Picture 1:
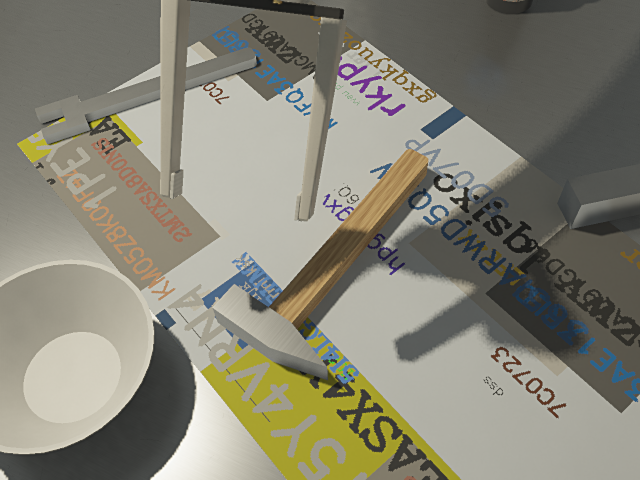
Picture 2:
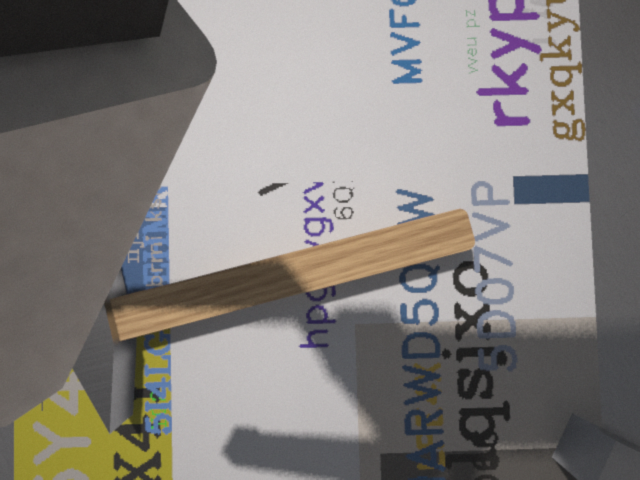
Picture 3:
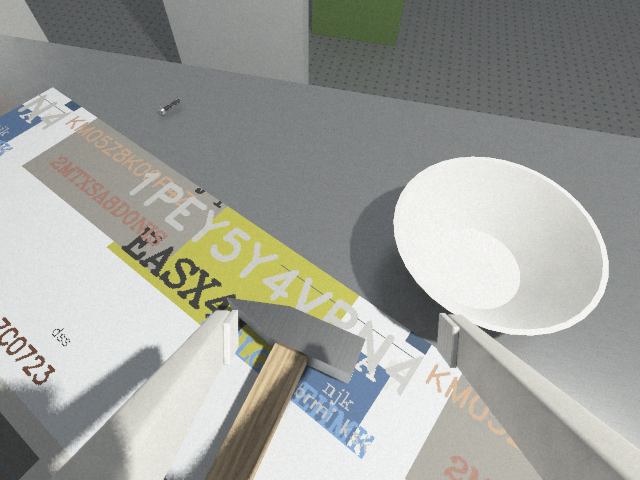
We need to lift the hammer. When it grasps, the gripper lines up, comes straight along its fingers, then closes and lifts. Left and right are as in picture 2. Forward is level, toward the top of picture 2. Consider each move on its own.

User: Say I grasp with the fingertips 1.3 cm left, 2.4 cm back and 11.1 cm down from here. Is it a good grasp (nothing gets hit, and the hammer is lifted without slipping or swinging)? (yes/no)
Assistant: yes

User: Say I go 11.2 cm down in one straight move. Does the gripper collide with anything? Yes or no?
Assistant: Yes

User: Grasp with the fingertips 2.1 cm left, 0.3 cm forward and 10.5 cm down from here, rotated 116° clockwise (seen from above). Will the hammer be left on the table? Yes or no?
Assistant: No
